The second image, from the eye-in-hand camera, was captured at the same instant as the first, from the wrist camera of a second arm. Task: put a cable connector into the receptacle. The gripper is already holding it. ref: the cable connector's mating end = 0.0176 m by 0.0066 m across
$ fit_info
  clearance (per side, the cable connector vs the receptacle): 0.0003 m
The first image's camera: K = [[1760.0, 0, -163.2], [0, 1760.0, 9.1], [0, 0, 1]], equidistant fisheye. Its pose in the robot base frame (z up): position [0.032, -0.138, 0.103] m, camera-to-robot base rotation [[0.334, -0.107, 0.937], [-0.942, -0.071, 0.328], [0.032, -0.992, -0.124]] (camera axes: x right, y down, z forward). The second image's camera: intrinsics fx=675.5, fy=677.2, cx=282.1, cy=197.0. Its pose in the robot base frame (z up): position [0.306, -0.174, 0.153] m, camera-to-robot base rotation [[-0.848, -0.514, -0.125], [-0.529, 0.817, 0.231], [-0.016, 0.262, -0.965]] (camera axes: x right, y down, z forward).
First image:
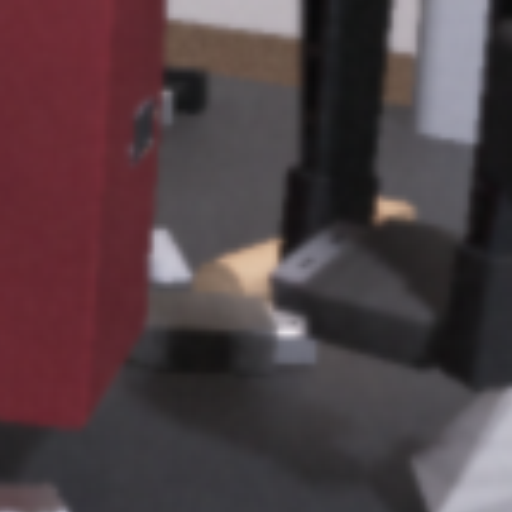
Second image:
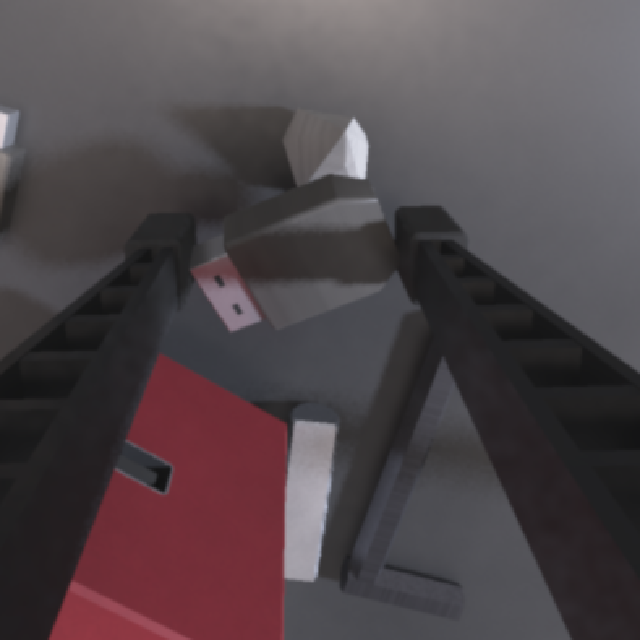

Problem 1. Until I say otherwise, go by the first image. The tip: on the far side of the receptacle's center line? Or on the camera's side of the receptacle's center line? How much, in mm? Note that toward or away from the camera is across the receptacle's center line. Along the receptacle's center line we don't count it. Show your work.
The first image: tip at [305, 264], receptacle at [143, 130]
The second image: tip at [209, 290], receptacle at [122, 455]
Let g be the gap along the axis, d the offset away from the first image's camera, and s the offset downward in the first image
s ≈ 18.0 mm
In the first image it looks 26.5 mm out along the axis: 0.99 g + 0.15 d - 0.01 s = 26.5
In the second image it looks -3.1 mm across the axis (right is positive): -1.0 d + 0.08 s = -3.1
Solving: g = 26.3 mm, d = 4.5 mm
Answer: 4.5 mm to the far side

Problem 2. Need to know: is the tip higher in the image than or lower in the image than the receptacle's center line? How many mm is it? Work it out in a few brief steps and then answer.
Tip at [305, 264], receptacle at [143, 130]
Gap along the axis ≈ 26.2 mm
Pushed straight in, it lands at [136, 248]
Its miss has a component of 118.0 px down in the image
Scale that way ≈ 6.56 px/mm
Offset = 118.0 / 6.56 = 18.0 mm
Answer: 18.0 mm lower

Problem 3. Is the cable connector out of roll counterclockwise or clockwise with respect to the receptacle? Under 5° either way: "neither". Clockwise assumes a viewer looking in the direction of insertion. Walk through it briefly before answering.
Across its tip, its midline runs from [302, 245] to [308, 283]
Matched to the receptacle, that would run from [307, 243] to [304, 285]
So it's rolled about 19° counterclockwise
Answer: counterclockwise

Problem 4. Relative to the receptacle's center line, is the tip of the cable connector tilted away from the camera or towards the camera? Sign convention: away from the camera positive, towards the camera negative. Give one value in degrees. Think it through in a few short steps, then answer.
If it were straight, the cable connector would be seen about 87° from end-on
It's seen about 53° from end-on
Its tail end leans 87 - 53 = 34° towards the camera, so its tip points away from the camera
Answer: 34

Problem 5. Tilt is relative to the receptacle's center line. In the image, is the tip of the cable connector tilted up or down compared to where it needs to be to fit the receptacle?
up

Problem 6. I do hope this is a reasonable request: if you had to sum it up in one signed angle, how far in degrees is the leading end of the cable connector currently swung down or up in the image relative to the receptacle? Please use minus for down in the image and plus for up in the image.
+6°
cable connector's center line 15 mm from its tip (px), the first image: [384, 284]
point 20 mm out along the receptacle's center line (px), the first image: [274, 141]
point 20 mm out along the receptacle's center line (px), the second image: [180, 366]
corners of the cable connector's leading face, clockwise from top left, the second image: [188, 247], [229, 309], [230, 333], [188, 269]
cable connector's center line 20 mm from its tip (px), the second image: [307, 252]
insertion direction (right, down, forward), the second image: [-0.53, 0.82, 0.23]
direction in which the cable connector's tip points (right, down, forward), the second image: [-0.92, 0.37, 0.14]
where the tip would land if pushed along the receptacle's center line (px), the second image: [143, 395]

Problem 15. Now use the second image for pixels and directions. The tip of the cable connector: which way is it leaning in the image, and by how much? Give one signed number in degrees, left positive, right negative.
35°

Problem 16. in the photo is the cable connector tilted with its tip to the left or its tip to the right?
left
